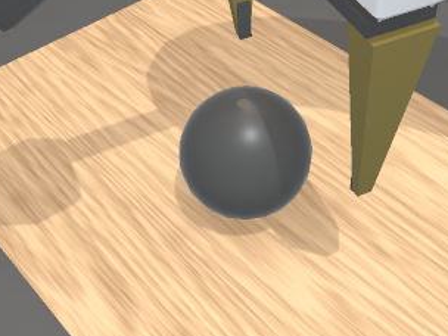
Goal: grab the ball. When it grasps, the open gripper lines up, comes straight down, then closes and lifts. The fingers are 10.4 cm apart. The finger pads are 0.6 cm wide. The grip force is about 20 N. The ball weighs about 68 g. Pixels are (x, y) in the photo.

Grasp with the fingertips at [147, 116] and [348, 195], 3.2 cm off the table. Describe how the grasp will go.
It's held firmly, and lifts cleanly.
